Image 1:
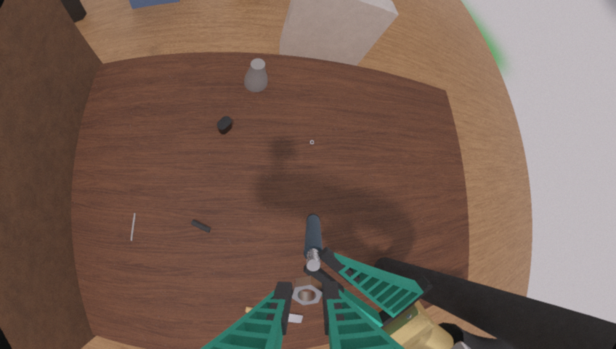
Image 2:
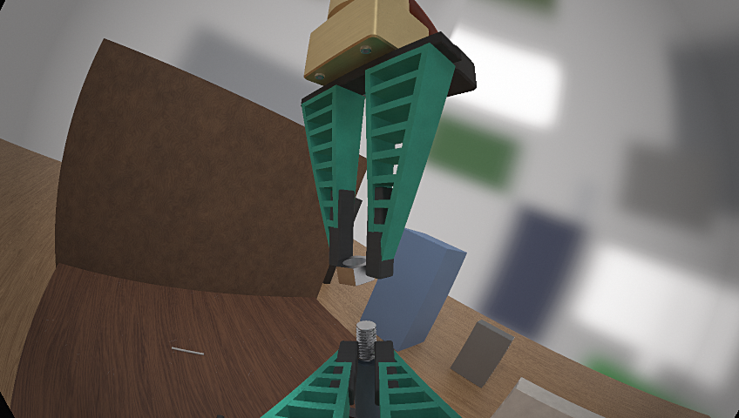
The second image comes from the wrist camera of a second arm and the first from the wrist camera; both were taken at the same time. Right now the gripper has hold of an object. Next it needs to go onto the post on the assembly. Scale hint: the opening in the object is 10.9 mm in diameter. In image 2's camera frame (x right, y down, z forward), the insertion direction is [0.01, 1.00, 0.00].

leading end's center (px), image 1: [307, 285]
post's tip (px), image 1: [313, 265]
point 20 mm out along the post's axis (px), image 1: [313, 281]
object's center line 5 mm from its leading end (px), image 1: [306, 291]
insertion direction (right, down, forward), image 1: [0.00, -0.07, 1.00]
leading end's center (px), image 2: [357, 278]
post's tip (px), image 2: [365, 324]
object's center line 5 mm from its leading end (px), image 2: [355, 268]
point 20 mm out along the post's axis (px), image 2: [365, 286]
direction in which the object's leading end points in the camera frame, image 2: [0.11, 0.99, 0.11]
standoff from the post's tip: 23.6 mm
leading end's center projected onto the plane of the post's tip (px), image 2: [358, 323]
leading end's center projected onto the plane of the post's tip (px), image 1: [307, 267]
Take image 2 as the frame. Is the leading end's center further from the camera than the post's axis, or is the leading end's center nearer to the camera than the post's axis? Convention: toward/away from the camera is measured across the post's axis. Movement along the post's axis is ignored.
further
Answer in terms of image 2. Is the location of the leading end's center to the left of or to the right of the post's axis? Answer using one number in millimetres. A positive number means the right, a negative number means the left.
-3.6
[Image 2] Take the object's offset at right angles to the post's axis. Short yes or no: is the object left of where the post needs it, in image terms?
Yes
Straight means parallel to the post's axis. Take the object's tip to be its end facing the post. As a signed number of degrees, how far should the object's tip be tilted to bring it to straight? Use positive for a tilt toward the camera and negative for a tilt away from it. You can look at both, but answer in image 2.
+5.5°
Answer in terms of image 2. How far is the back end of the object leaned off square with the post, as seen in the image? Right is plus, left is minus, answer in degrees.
-5.9°
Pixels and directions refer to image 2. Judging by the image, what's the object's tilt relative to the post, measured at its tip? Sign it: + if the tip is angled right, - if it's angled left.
5.9°
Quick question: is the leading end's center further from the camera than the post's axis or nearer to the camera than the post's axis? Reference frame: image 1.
further
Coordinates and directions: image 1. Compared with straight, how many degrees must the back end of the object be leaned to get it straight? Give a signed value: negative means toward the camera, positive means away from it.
-8.0°
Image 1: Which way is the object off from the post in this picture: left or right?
left
